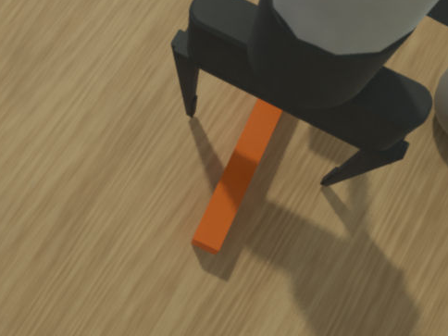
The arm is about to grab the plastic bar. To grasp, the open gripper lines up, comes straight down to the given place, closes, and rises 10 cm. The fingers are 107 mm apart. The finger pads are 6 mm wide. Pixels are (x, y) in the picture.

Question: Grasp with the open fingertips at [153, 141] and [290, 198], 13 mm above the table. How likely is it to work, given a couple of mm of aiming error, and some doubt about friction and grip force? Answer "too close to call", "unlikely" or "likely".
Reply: likely
